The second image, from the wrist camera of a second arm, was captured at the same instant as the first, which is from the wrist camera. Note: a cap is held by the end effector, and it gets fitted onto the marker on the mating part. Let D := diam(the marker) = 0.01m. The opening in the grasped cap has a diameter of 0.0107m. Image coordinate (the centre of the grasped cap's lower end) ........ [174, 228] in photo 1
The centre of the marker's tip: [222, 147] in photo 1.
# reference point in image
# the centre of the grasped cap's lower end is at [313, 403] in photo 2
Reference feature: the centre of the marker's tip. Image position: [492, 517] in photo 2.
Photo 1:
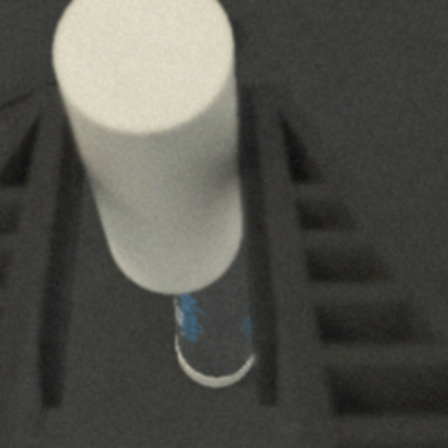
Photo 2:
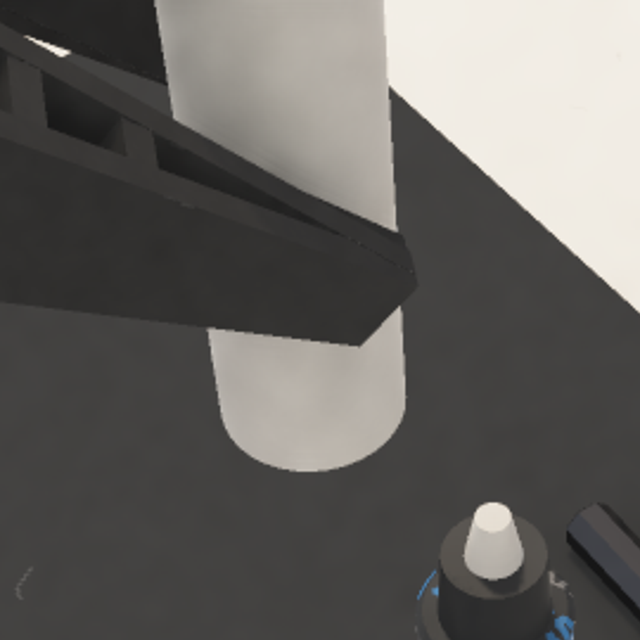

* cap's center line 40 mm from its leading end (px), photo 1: [149, 84]
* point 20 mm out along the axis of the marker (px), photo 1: [224, 83]
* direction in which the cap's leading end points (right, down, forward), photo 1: [0.06, 0.48, 0.87]
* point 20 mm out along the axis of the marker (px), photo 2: [489, 353]
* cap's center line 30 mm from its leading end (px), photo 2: [280, 98]
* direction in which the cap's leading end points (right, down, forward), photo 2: [0.04, 0.56, 0.83]
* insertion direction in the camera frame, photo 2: [0.05, 0.53, 0.85]
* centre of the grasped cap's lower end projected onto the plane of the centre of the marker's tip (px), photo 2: [324, 490]
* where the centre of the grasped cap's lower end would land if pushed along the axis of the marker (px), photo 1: [176, 256]
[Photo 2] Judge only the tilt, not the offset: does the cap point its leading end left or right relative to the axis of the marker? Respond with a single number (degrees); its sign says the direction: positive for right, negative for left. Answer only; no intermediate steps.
-1
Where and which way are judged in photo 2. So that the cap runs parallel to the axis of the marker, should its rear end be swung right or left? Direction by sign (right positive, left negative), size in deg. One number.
-1
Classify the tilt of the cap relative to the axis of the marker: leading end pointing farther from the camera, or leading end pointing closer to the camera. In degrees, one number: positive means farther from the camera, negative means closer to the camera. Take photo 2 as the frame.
-2
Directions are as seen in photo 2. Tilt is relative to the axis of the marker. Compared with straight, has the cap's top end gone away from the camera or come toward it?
Away
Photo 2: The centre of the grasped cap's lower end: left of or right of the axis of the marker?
left
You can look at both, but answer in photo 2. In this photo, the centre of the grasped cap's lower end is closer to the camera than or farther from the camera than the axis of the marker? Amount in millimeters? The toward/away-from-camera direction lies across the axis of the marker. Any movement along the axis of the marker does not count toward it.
farther, 4 mm
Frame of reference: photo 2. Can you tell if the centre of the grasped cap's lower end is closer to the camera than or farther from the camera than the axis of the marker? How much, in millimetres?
farther, 4 mm
